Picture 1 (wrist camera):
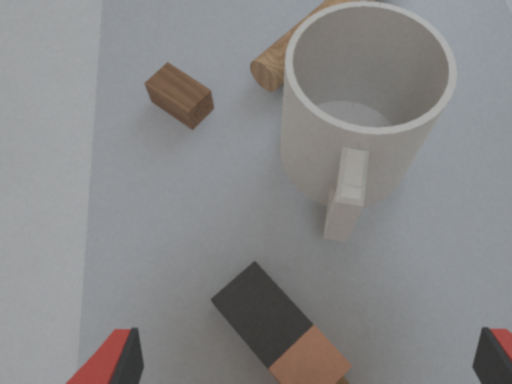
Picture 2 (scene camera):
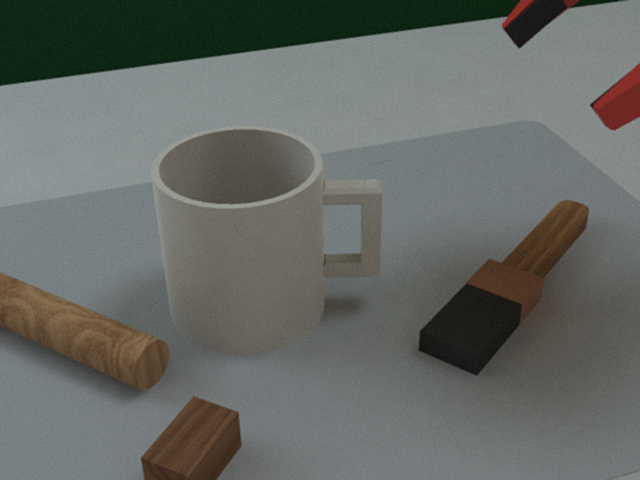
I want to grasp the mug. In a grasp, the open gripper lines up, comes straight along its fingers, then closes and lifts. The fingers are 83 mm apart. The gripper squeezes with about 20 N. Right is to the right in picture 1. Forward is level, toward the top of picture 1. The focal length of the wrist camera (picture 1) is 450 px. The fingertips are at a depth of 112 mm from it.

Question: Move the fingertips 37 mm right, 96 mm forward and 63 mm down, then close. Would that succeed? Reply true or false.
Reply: true
